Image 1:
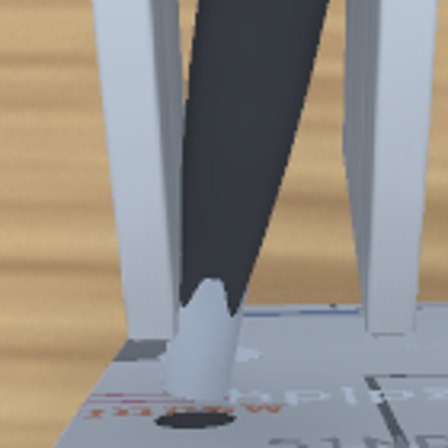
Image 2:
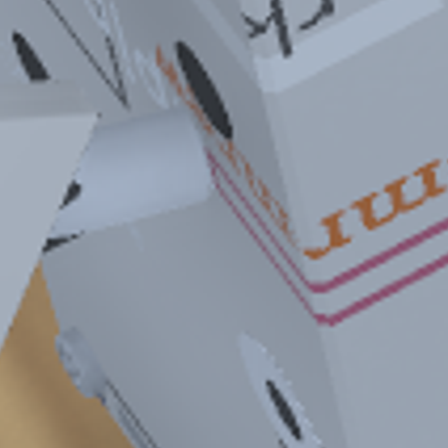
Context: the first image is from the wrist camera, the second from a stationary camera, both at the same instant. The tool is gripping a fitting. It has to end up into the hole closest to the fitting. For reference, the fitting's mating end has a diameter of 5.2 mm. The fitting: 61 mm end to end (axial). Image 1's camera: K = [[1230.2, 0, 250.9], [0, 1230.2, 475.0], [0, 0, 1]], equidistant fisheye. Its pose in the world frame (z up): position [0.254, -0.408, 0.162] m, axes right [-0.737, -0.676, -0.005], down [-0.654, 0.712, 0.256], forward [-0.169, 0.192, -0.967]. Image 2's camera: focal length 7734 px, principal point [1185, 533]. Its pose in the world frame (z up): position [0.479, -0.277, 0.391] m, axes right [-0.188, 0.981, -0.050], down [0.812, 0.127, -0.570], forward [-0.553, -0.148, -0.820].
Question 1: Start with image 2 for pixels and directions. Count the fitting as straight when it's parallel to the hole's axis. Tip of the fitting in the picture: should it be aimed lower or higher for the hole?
higher

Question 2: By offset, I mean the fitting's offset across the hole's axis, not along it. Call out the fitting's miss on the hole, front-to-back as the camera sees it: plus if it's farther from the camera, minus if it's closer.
+3.1 mm

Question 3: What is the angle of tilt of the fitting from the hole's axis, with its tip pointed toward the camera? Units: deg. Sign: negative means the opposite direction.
2
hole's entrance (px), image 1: [195, 419]
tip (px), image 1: [194, 390]
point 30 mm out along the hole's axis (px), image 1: [182, 2]
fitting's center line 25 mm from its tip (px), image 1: [252, 61]
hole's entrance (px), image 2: [204, 90]
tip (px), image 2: [195, 152]
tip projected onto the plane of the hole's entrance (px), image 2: [218, 140]
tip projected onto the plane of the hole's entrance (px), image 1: [194, 408]
